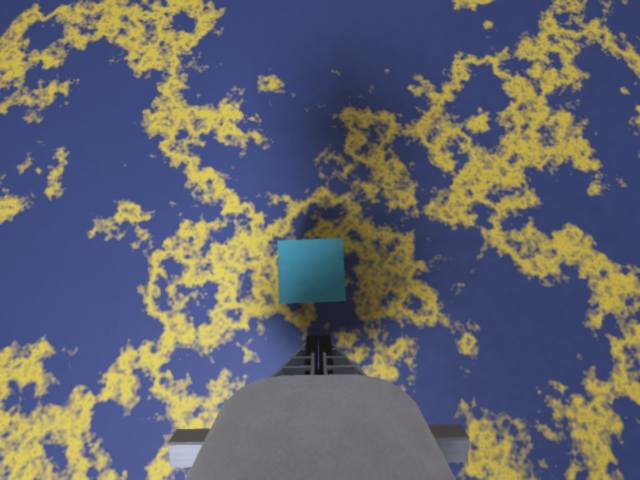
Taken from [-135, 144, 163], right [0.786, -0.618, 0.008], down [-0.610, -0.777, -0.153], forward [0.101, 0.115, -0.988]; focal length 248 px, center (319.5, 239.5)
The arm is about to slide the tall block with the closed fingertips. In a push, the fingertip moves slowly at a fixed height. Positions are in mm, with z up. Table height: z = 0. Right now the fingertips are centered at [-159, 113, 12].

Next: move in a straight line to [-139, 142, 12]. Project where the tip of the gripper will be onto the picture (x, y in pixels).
[314, 285]

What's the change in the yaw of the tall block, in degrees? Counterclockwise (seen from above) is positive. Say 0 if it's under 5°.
0

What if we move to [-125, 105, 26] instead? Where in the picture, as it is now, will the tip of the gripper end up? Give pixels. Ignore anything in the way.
[377, 324]

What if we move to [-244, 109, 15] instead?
[196, 459]
